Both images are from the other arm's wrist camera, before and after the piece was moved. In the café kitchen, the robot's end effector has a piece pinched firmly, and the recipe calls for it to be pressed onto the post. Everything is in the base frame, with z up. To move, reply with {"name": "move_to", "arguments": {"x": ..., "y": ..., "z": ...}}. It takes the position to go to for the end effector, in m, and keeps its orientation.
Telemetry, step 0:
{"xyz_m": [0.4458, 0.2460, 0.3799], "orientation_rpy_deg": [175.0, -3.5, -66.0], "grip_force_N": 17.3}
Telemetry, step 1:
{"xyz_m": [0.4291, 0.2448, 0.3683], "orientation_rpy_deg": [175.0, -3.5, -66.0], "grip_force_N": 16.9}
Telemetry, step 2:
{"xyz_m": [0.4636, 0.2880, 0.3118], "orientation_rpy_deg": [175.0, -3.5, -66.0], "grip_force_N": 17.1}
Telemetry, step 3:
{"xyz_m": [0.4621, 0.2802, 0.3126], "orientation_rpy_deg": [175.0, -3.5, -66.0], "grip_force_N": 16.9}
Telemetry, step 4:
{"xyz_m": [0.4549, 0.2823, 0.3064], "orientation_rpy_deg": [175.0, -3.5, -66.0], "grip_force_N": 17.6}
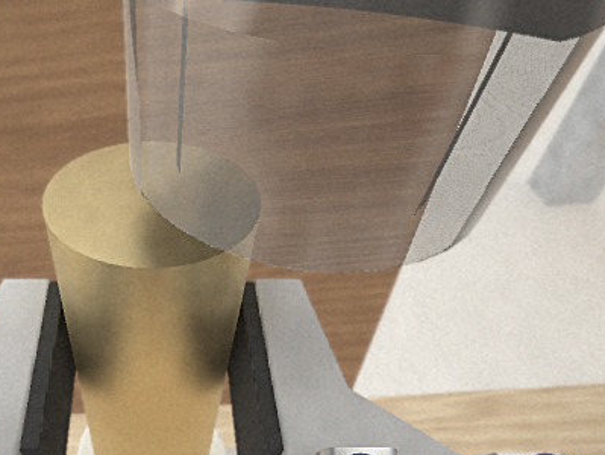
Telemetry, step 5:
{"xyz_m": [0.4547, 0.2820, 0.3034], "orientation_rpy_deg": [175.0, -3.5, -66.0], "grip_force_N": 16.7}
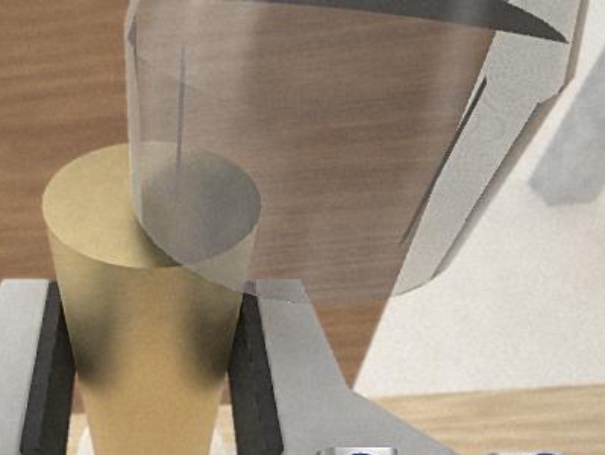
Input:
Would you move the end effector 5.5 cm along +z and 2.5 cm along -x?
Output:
{"name": "move_to", "arguments": {"x": 0.4297, "y": 0.2820, "z": 0.3584}}
